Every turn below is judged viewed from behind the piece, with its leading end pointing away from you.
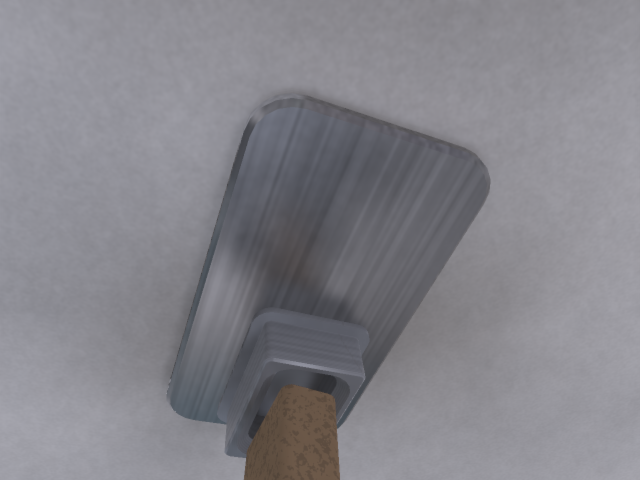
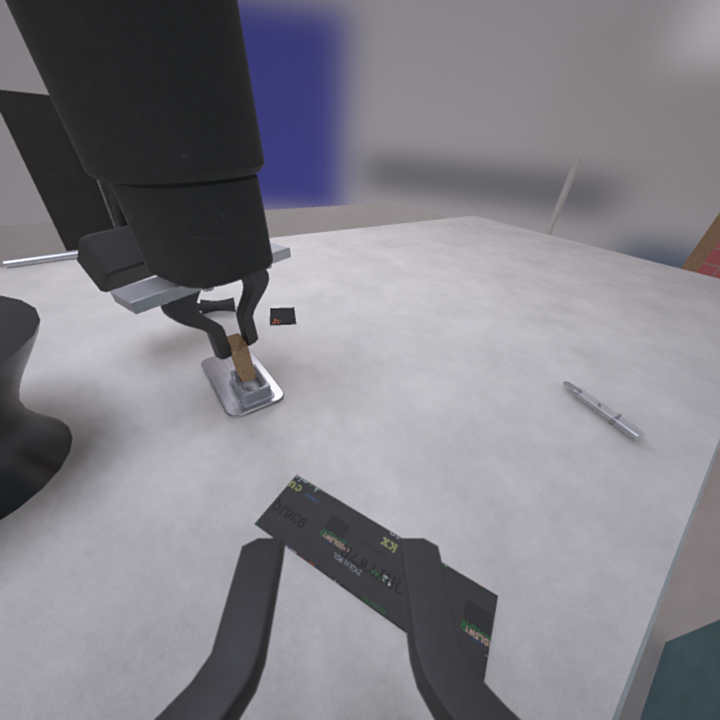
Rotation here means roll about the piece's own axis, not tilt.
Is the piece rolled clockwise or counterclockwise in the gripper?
clockwise
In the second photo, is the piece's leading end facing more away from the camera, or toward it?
away
